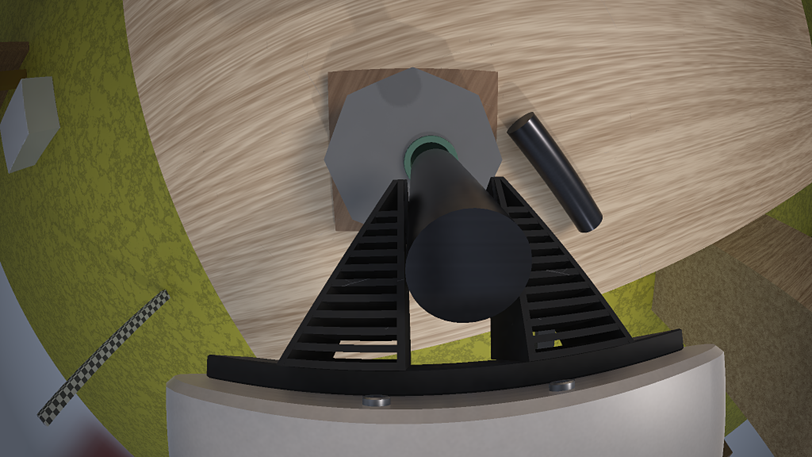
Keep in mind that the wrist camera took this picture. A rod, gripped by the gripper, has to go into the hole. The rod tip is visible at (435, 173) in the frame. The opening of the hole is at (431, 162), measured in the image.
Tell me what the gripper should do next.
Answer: It's lined up and straight, so guide it straight in.
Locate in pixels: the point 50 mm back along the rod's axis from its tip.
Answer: (447, 204)
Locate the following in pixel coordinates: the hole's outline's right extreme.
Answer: (452, 163)
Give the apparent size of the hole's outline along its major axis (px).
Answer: 42 px
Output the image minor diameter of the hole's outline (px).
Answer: 41 px
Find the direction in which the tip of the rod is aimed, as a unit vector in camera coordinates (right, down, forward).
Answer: [0.02, -0.35, 0.94]
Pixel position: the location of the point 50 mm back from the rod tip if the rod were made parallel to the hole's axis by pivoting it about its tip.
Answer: (447, 204)
